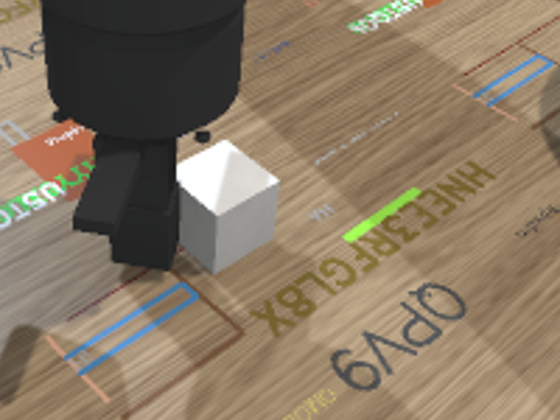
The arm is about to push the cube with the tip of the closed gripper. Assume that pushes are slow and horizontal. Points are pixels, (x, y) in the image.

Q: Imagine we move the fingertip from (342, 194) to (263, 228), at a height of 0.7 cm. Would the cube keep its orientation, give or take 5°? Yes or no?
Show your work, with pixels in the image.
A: In the image, it goes mostly left.
The center of mass is at (219, 205). Projected to the push's height, it's at (218, 220).
The push's line passes below the center of mass.
Pushing left, below the center of mass, turns it clockwise.
Answer: No
